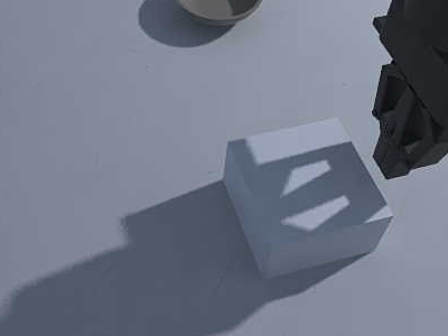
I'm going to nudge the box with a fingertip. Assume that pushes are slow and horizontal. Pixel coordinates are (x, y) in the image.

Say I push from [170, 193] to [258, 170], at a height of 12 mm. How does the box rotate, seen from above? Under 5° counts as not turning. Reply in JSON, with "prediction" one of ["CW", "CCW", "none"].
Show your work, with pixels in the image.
In the image, it goes mostly right.
The center of mass is at [301, 195]. Projected to the push's height, it's at [298, 204].
The push's line passes above the center of mass.
Pushing right, above the center of mass, turns it clockwise.
Answer: {"prediction": "CW"}
